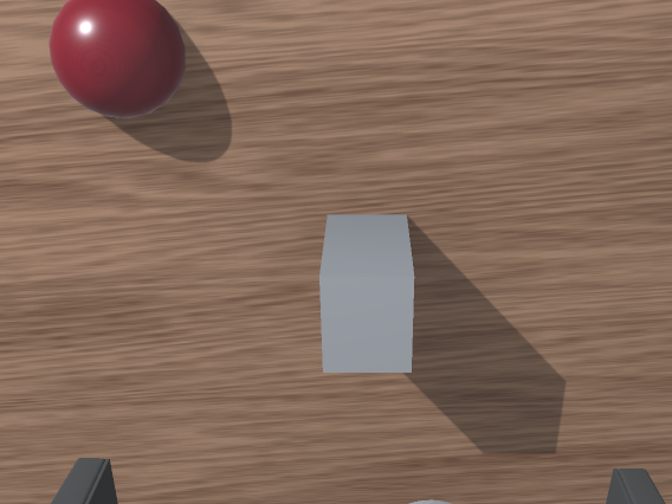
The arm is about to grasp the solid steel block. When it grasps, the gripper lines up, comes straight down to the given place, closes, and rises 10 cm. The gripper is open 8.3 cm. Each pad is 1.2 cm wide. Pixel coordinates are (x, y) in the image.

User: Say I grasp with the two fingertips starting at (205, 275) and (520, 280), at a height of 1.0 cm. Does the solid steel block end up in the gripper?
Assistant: Yes
